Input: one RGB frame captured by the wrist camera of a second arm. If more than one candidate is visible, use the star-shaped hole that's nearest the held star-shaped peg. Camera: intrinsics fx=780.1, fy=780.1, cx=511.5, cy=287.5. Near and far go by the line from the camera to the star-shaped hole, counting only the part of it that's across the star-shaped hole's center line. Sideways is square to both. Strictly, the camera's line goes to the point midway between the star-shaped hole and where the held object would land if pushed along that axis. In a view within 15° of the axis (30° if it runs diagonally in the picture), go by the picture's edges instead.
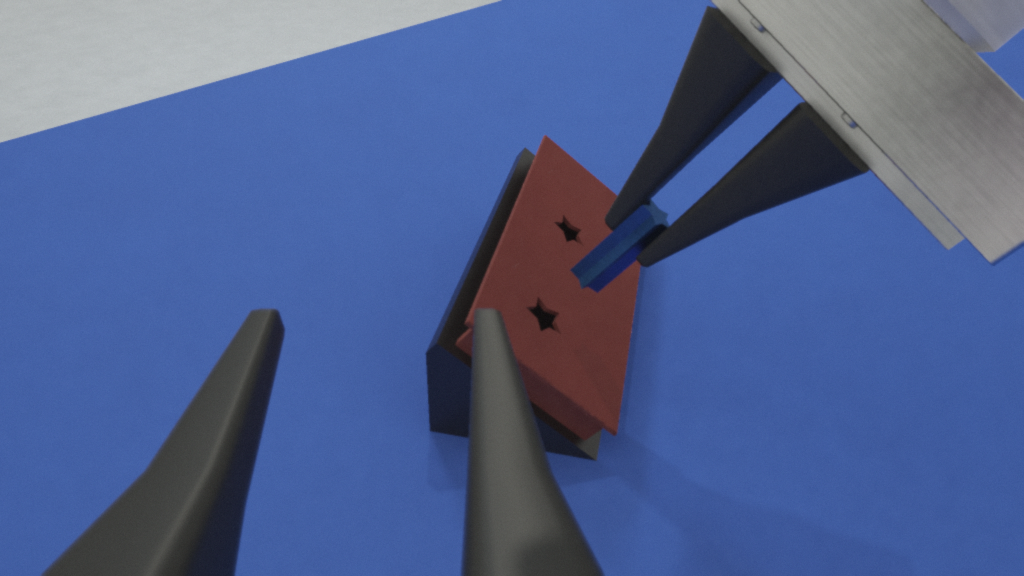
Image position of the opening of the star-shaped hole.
(545, 316)

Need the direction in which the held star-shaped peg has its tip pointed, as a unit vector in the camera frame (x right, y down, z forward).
[-0.59, 0.56, 0.58]

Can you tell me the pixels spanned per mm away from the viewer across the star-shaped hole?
1.7

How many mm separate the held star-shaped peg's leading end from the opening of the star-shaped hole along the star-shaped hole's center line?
15 mm

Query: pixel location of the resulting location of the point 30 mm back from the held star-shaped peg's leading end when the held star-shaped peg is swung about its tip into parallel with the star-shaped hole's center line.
(648, 223)

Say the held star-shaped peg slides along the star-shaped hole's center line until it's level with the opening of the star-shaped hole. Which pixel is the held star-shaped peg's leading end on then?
(555, 303)

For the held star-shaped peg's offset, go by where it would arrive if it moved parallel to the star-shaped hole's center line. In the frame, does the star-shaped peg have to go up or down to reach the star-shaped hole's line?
It has to go down in the frame.

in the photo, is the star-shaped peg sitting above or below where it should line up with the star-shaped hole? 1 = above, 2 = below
1

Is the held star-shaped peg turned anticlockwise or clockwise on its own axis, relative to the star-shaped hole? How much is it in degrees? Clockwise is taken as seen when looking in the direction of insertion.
Clockwise, 2°

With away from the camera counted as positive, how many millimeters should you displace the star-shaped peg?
-10 mm

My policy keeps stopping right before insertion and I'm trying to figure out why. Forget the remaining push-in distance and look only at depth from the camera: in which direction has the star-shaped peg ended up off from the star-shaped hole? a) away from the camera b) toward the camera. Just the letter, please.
a
